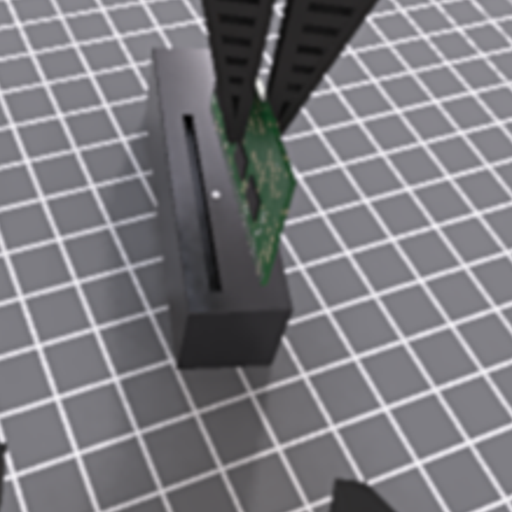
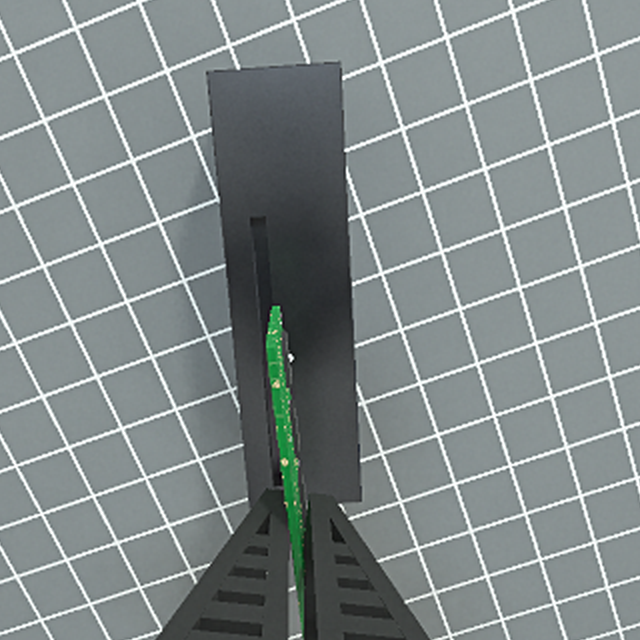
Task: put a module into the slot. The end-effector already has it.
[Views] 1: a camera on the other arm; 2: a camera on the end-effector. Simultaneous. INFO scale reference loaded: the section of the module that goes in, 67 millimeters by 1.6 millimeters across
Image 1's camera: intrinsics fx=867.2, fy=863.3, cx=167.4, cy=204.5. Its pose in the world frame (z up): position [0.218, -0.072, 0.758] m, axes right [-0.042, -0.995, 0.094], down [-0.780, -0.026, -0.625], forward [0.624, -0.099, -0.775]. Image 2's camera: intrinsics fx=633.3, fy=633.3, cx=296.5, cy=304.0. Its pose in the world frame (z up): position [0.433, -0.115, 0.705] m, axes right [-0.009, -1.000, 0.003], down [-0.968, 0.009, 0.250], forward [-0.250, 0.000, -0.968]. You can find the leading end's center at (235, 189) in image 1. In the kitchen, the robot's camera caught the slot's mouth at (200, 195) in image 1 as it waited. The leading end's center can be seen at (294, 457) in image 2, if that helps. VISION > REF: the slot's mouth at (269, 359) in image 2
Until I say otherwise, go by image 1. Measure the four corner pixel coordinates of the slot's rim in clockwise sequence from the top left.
(181, 113), (193, 113), (222, 292), (209, 292)
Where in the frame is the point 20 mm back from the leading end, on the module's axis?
(247, 134)
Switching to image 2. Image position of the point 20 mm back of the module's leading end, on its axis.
(295, 500)
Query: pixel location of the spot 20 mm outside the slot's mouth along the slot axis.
(265, 390)
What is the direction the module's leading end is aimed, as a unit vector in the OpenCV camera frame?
[-0.01, -0.16, 0.99]
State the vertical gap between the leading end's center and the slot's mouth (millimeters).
21.3 mm
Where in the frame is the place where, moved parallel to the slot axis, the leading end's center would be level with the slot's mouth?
(294, 416)
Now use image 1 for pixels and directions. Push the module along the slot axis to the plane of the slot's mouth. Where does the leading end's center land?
(224, 236)
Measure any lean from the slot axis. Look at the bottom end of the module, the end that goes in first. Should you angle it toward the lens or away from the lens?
away
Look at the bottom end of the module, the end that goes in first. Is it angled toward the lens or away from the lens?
toward
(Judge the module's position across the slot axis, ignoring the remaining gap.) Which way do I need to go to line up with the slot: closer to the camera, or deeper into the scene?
Deeper into the scene.
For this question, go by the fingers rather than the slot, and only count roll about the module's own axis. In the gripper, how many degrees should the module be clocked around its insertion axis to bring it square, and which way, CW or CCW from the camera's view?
13° CW
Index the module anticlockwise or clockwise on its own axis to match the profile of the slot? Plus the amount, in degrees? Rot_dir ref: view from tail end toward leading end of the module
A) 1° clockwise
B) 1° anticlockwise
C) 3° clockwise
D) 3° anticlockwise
C
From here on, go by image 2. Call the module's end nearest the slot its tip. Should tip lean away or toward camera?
toward
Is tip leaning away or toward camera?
away
